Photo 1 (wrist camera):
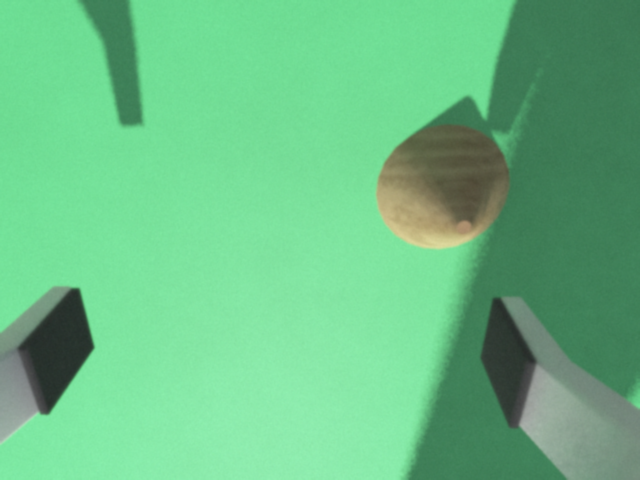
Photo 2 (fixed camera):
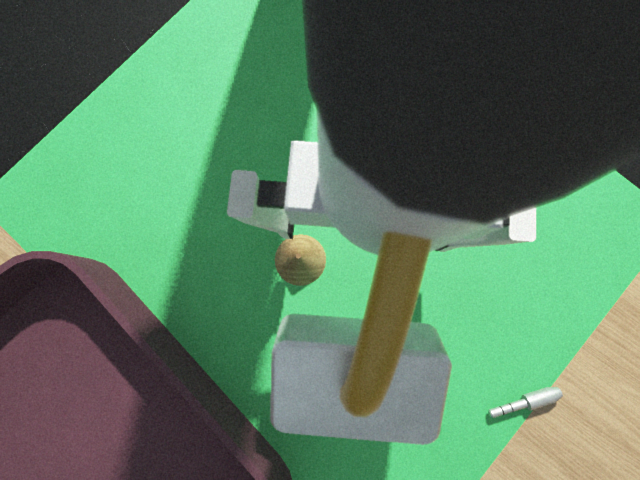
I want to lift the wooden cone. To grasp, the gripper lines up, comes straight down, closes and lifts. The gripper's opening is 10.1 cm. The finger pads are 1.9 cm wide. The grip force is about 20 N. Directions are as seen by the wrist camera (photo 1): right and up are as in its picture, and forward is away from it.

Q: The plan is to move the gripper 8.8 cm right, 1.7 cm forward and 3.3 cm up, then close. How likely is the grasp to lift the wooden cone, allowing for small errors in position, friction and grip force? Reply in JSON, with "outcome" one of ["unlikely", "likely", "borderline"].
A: {"outcome": "borderline"}
